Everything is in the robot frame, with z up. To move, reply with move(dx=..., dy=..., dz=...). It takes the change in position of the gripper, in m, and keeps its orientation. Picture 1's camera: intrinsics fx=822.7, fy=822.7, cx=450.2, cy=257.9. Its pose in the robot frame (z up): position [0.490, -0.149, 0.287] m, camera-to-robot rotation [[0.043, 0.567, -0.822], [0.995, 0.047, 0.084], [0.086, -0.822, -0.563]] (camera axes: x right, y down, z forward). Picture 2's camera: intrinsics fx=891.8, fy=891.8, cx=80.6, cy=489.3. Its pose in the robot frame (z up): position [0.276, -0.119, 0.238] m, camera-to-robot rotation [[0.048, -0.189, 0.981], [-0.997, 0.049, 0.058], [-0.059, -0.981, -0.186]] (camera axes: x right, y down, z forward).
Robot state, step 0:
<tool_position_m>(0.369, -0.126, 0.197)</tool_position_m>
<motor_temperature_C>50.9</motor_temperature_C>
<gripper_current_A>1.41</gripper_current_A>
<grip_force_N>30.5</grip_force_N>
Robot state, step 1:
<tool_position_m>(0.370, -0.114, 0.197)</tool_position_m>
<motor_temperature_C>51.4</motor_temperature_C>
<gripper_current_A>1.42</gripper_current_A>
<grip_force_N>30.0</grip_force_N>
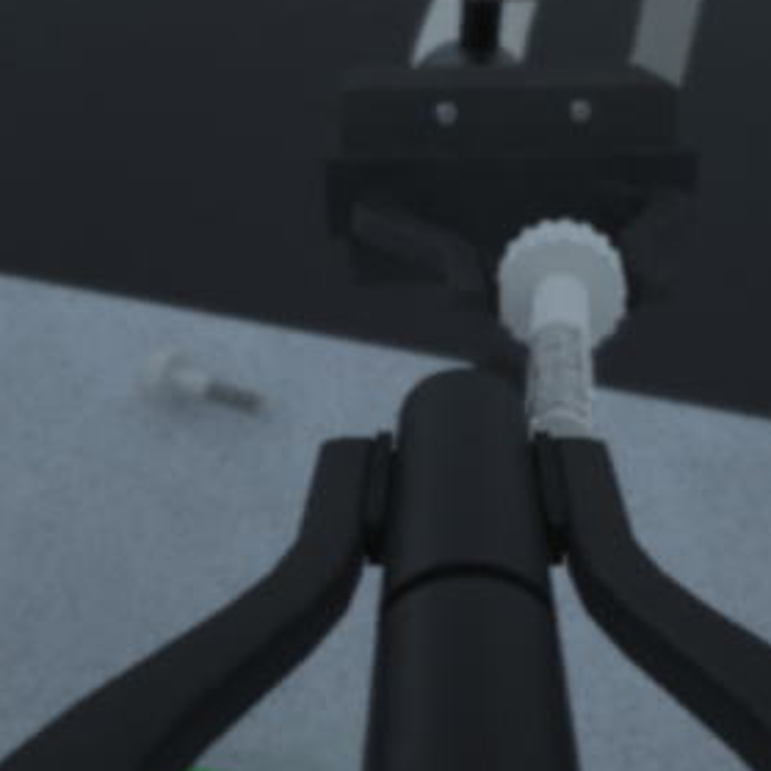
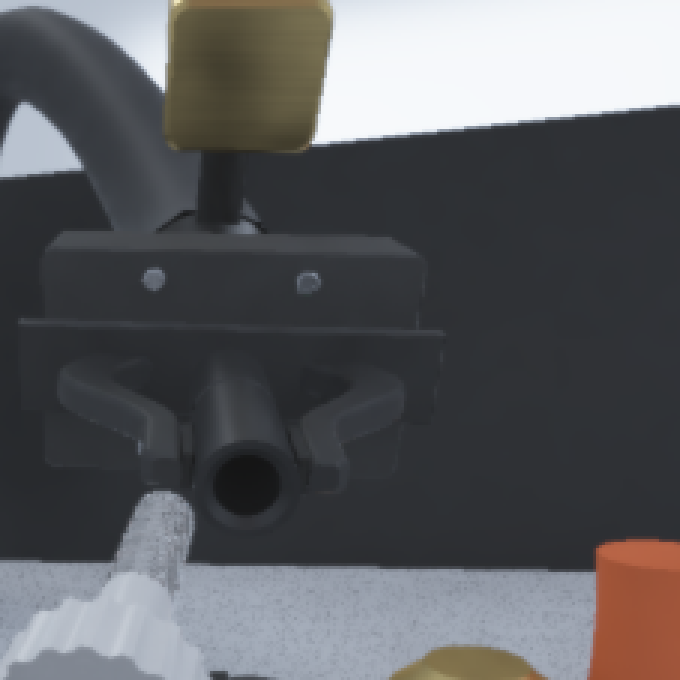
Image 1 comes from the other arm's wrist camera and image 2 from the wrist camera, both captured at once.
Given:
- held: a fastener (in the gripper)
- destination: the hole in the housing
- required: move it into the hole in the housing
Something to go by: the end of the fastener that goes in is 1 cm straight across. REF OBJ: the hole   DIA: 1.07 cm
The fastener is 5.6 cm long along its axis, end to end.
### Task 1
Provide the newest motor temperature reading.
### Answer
51.4 C
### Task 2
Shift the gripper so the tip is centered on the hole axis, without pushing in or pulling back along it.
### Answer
move(dx=-0.002, dy=-0.013, dz=0.004)
